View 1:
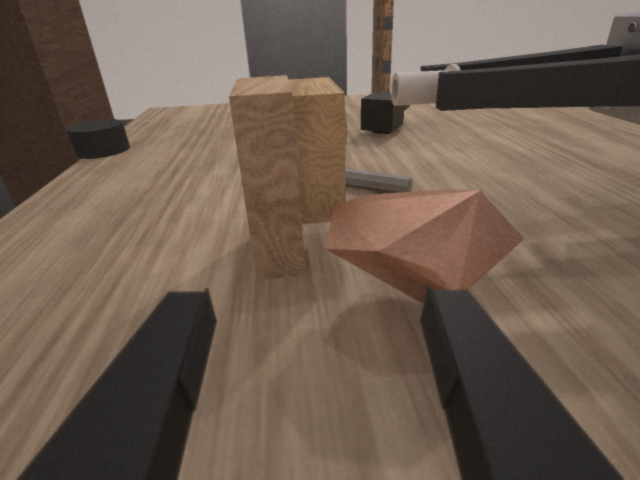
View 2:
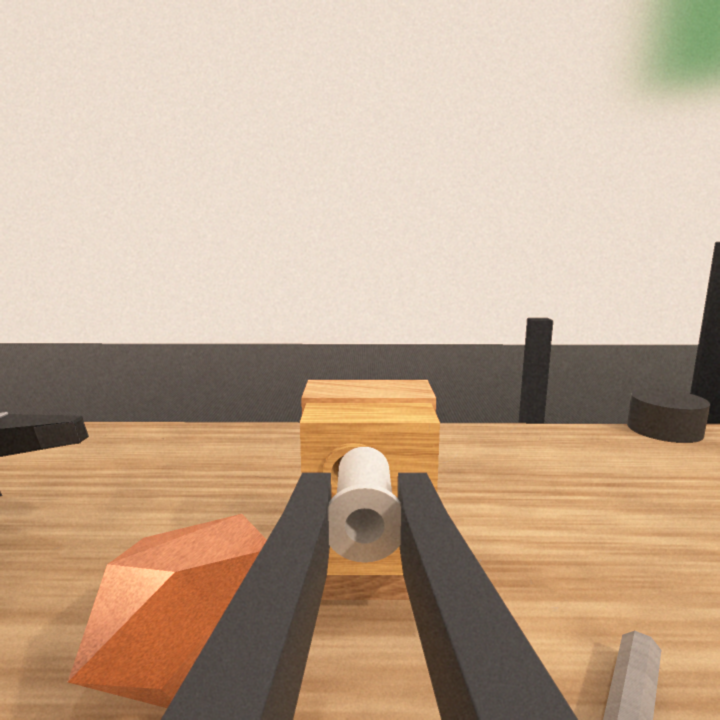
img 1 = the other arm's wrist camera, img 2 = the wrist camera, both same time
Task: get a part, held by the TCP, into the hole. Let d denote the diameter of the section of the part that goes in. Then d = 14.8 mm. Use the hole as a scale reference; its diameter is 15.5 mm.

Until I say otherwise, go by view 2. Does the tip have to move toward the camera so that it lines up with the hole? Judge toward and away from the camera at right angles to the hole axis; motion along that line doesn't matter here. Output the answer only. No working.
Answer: no
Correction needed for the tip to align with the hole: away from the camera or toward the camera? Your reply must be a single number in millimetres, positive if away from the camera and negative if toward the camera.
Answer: 14.4
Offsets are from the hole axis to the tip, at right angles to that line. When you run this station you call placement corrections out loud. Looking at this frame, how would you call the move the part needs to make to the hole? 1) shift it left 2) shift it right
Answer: 1
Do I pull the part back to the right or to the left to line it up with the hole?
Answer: left
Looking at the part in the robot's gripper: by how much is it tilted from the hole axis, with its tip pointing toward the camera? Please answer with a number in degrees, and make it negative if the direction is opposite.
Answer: 1
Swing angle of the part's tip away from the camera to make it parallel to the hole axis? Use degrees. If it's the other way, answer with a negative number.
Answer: 1
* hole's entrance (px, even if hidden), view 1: (343, 125)
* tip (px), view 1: (395, 89)
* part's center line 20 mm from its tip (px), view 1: (435, 87)
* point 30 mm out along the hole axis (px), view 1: (403, 120)
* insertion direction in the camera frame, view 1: [-0.99, 0.09, -0.08]
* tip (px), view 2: (364, 470)
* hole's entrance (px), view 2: (353, 474)
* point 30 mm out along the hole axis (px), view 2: (351, 520)
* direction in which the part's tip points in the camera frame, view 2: [0.00, -0.25, 0.97]
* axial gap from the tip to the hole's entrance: 26.2 mm
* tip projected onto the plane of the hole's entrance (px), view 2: (363, 436)
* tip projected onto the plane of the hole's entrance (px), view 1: (341, 92)
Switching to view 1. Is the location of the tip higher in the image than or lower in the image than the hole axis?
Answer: higher
